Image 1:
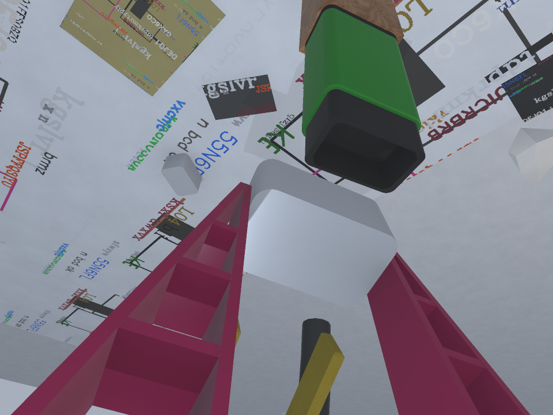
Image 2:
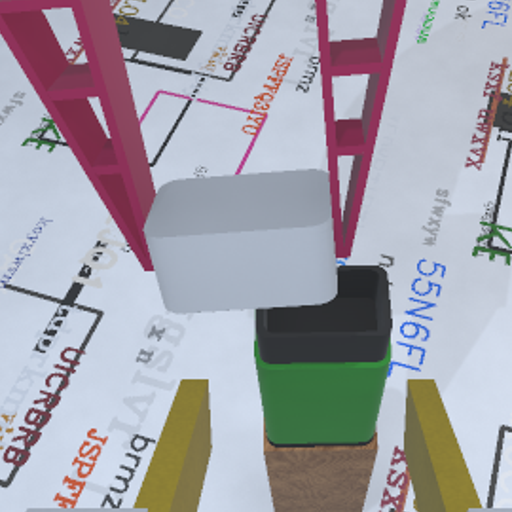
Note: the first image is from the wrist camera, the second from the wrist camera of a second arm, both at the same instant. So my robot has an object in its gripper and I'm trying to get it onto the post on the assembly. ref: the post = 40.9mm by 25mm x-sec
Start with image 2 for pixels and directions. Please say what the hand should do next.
Tilt the object's tail end 4° to the right and 21° nearer to the camera, pivoting on its leading end. Move the object 19.4 mm to the right and 8.6 mm further from the camera. Then slide it straight on.
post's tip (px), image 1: (363,158)
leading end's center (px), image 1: (306,214)
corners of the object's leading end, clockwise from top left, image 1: (263,153), (384,204), (344,266), (231,224)
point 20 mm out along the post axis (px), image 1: (368,197)
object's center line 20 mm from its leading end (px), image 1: (311,247)
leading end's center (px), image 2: (253,276)
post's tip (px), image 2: (323,300)
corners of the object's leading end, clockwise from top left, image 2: (178,252), (335,241), (338,304), (160,315)
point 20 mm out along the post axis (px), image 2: (324,263)
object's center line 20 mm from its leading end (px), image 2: (241,210)
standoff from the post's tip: 28.3 mm
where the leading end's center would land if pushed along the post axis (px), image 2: (259,328)
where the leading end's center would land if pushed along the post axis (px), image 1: (308,158)
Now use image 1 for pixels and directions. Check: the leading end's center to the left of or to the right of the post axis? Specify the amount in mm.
left, 21.1 mm
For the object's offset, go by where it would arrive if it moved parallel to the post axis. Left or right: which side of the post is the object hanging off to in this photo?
left
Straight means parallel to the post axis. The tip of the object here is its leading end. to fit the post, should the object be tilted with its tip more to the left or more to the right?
right
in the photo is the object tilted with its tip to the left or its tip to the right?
left
